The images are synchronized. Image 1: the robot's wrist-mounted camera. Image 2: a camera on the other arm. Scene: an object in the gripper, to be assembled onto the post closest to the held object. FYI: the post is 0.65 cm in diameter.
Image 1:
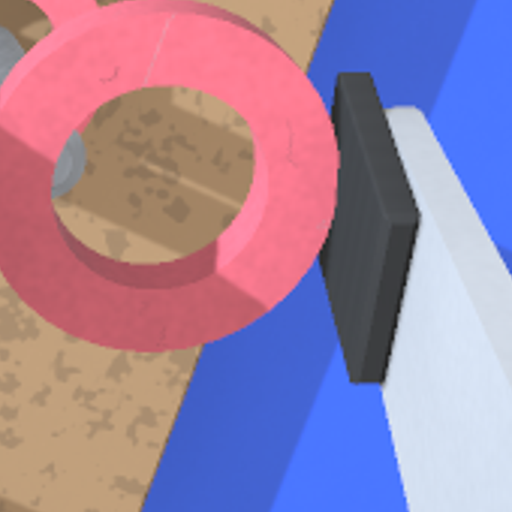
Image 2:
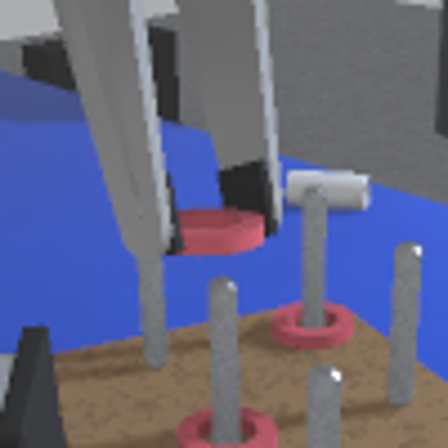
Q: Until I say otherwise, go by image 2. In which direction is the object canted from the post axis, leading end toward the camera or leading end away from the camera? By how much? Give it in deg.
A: 6 degrees toward

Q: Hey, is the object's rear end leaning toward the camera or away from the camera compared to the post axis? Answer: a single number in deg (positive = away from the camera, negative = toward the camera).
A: 6

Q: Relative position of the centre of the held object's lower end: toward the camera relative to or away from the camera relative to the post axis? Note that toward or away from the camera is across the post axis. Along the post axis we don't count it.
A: toward

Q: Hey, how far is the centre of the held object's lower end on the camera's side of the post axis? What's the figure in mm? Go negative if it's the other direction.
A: 5.6
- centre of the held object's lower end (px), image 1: [151, 167]
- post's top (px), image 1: [46, 163]
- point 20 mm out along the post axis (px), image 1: [92, 247]
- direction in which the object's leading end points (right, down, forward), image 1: [-0.07, -0.39, 0.92]
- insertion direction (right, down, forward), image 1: [-0.14, -0.32, 0.94]
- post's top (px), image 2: [221, 279]
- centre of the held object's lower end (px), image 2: [207, 241]
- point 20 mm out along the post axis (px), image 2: [218, 191]
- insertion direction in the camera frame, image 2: [0.01, 0.86, 0.51]
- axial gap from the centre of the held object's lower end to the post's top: 11.0 mm
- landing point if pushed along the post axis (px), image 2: [209, 290]
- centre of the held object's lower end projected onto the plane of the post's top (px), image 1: [120, 128]
